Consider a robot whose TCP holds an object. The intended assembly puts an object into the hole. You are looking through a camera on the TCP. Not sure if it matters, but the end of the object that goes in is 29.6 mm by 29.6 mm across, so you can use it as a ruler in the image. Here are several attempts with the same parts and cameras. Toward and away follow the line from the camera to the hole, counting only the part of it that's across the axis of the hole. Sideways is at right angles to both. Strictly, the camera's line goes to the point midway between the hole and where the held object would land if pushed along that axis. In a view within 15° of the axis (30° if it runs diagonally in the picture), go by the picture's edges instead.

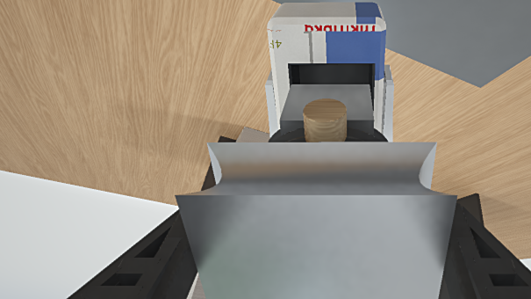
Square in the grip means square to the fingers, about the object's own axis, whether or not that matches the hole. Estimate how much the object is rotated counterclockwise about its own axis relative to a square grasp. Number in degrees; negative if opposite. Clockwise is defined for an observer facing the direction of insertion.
0.0
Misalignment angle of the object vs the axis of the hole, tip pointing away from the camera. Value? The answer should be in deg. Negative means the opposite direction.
0.0
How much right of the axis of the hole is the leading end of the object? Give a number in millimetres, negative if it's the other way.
0.0

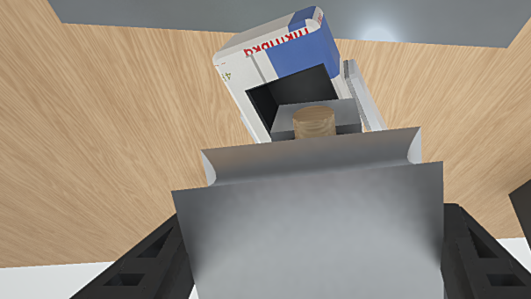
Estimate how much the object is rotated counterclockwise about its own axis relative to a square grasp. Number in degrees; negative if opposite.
4.5
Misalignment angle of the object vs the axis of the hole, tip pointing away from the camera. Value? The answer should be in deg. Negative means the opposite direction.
8.2
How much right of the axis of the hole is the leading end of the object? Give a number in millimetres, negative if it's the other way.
10.0

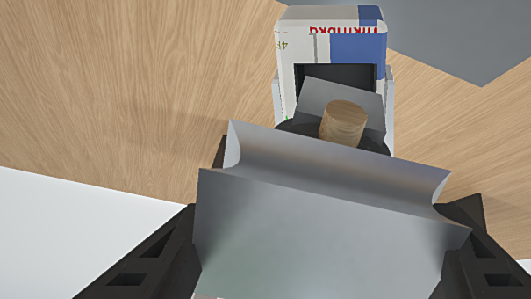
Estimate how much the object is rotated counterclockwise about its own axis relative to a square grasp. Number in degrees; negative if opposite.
-15.3
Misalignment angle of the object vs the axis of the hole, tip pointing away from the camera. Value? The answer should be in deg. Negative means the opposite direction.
-0.4
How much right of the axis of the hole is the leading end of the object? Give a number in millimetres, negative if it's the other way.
0.1

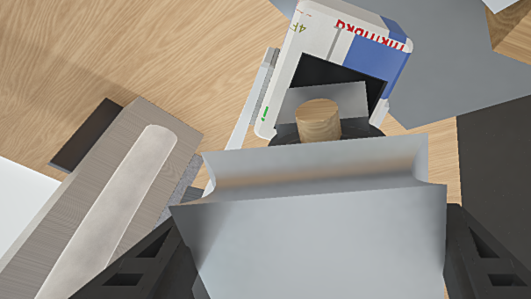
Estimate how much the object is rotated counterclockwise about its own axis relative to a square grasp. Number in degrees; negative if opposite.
6.0
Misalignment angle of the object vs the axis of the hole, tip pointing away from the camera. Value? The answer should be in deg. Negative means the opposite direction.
-1.5
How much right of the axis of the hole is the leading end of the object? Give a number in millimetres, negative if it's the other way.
0.2

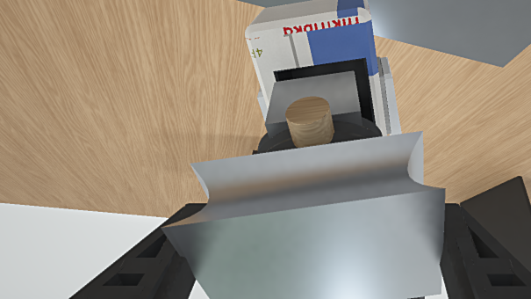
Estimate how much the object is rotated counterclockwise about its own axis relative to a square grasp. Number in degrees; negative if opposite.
7.1
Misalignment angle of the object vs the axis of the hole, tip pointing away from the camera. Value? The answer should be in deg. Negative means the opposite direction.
-4.8
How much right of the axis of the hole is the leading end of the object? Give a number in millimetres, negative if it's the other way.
-2.6

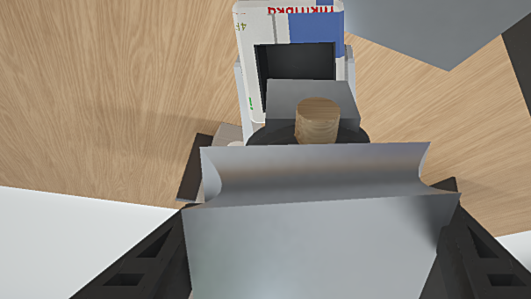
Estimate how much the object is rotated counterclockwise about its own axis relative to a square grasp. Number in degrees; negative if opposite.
-7.9
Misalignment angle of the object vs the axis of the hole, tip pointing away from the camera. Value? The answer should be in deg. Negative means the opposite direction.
-1.1
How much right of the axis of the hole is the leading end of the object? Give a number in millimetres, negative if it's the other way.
4.5

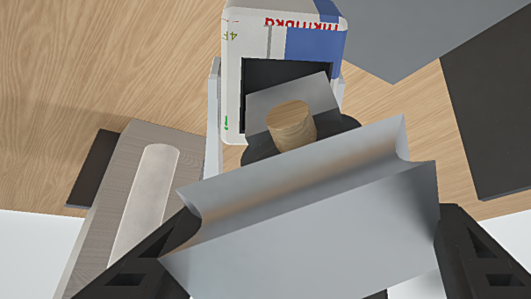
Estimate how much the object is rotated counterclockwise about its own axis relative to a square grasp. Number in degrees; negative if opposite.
11.5
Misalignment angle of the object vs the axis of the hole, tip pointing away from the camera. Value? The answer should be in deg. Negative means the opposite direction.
-1.0
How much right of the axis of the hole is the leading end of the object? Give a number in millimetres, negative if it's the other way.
3.7

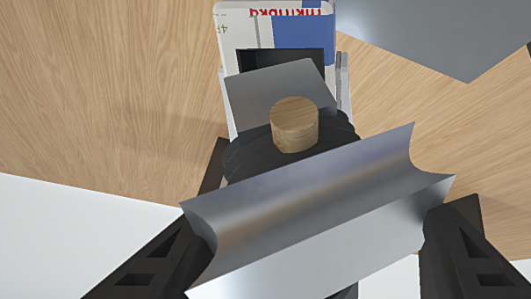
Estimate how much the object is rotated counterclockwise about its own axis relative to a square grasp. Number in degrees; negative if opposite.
-3.6
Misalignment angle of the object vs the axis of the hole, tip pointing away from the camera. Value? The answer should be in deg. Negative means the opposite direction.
-4.8
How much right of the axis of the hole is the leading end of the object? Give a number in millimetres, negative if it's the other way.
-2.9
